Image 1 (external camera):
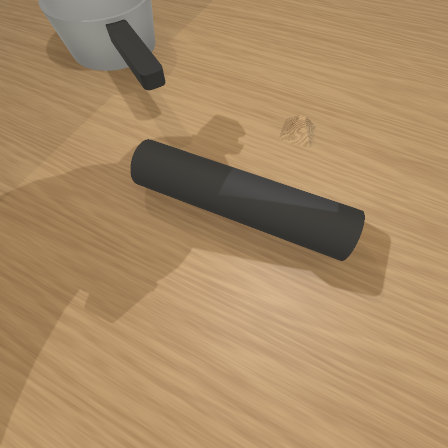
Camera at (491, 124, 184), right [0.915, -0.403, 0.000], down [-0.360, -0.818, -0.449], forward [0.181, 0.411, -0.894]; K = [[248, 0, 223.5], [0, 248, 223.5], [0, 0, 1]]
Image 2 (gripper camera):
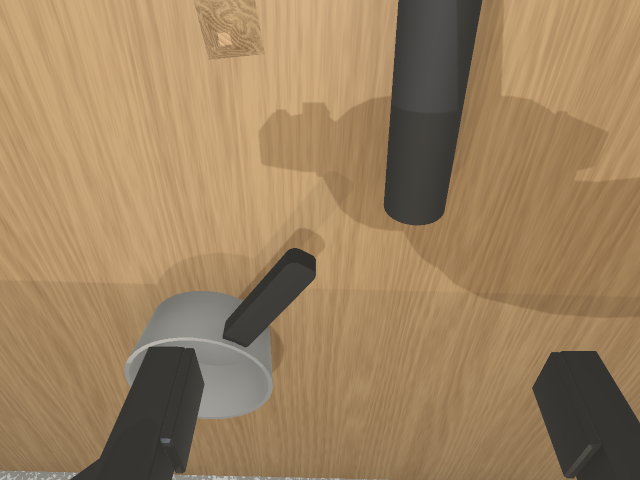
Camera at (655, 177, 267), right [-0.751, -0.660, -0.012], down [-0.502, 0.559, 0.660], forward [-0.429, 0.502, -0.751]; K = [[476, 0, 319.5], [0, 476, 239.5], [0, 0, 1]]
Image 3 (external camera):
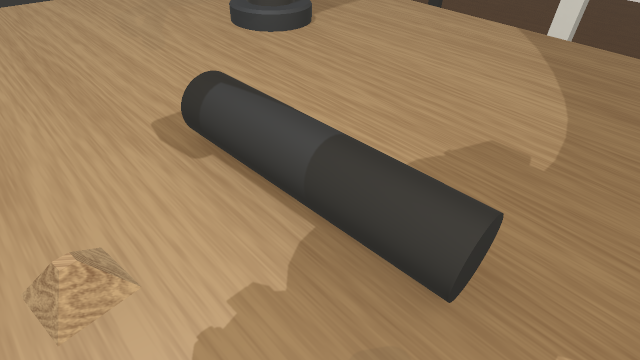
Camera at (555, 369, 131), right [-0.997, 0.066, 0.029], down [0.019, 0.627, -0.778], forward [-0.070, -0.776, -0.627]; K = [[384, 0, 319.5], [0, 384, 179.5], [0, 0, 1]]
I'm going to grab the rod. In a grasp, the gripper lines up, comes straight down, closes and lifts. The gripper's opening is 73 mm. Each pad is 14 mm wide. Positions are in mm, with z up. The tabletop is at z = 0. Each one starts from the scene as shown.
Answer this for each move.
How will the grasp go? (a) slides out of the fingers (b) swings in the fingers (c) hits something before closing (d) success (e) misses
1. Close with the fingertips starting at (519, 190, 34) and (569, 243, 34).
a
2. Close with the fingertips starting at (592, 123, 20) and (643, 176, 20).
e
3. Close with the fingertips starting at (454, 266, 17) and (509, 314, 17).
e
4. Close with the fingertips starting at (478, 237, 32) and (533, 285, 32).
a
